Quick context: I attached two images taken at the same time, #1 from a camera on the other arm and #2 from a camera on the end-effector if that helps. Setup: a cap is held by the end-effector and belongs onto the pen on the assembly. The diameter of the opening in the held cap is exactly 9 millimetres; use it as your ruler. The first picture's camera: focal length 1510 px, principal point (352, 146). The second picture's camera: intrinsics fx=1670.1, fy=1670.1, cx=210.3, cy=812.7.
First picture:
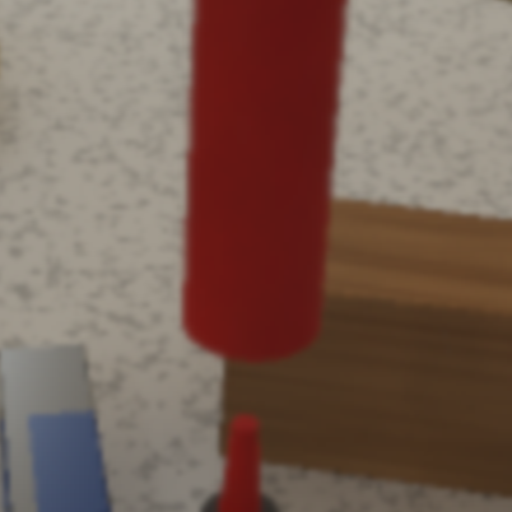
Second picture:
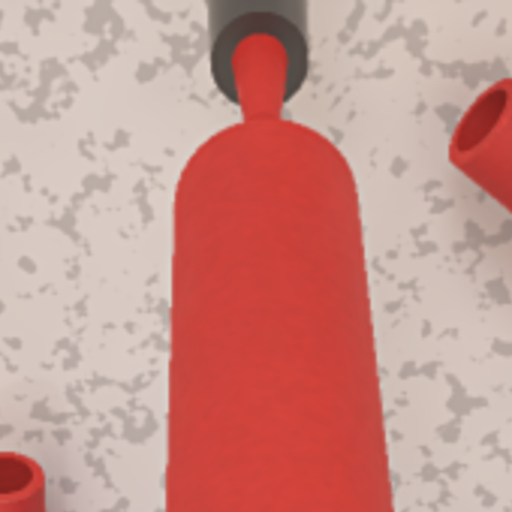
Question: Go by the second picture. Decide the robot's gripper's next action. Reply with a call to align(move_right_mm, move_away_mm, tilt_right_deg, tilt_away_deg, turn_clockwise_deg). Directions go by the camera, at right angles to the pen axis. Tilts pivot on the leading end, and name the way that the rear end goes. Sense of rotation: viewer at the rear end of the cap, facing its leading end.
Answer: align(0.0, 0.0, 0, 0, 0)
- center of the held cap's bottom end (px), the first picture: (251, 324)
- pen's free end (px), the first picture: (245, 423)
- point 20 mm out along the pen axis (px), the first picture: (256, 236)
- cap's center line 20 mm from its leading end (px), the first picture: (263, 124)
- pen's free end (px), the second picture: (262, 128)
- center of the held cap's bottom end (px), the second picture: (265, 205)
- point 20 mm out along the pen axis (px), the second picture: (269, 277)
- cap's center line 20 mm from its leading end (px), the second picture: (273, 375)
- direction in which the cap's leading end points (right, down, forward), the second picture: [0.00, -0.75, 0.66]
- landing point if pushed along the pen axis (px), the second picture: (262, 128)
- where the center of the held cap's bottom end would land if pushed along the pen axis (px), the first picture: (245, 423)
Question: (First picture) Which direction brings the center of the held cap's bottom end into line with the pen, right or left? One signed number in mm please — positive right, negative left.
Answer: 0.0
